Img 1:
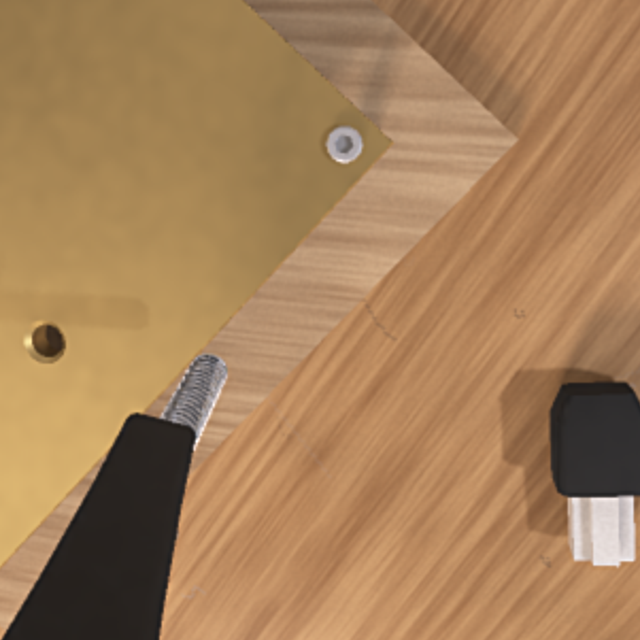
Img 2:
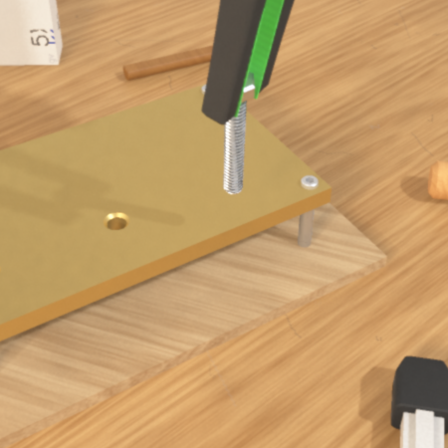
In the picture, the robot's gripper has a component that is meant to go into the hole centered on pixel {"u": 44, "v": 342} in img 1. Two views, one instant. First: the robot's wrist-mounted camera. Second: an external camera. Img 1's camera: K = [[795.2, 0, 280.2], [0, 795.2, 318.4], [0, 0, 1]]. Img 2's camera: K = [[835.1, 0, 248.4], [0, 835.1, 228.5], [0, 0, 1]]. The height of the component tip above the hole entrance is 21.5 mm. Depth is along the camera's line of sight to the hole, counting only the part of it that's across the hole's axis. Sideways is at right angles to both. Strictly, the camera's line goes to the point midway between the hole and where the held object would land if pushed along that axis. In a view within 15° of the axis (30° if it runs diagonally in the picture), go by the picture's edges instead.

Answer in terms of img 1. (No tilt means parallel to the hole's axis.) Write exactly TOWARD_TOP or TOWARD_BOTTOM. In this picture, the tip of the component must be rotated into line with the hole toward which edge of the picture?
TOWARD_BOTTOM
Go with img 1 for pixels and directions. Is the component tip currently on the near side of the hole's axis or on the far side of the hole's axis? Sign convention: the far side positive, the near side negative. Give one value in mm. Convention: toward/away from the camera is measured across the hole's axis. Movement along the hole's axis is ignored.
-34.0
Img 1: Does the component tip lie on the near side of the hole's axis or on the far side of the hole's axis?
Near side
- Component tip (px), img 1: (209, 369)
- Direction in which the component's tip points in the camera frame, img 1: [0.13, -0.36, 0.93]
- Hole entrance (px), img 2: (116, 221)
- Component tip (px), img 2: (233, 187)
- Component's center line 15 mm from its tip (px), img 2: (234, 153)
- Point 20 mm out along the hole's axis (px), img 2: (110, 173)
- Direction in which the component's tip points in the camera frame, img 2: [-0.03, 0.61, 0.79]
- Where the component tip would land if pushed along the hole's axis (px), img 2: (232, 239)
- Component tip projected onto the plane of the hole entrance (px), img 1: (242, 339)
